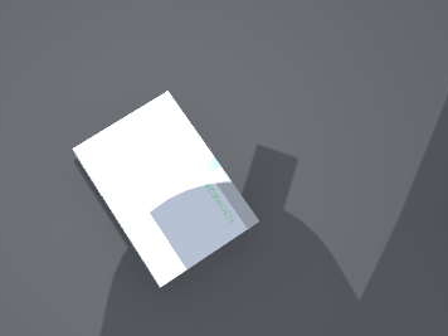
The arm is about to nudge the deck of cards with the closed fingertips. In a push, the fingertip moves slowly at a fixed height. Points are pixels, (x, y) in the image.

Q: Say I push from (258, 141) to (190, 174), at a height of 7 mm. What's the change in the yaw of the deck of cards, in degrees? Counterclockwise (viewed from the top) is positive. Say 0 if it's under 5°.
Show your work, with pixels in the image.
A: In the image, it goes mostly left.
The center of mass is at (164, 187).
The push's line passes through the center of mass.
Pushing left, through the center of mass, slides it with almost no turn.
Answer: 0
